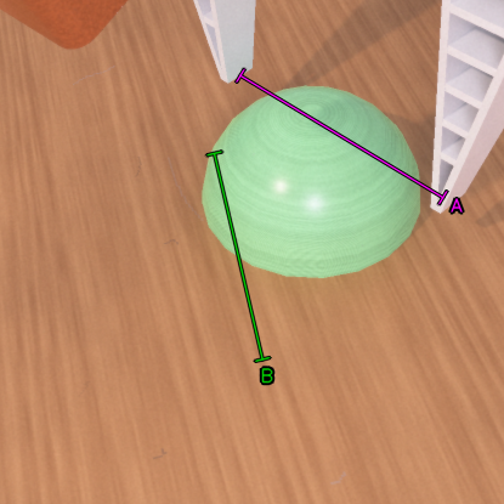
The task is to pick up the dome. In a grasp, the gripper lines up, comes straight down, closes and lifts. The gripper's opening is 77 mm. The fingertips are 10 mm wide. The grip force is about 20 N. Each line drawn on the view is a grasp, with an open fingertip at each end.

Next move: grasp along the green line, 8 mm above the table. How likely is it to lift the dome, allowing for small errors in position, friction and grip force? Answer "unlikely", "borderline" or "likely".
unlikely
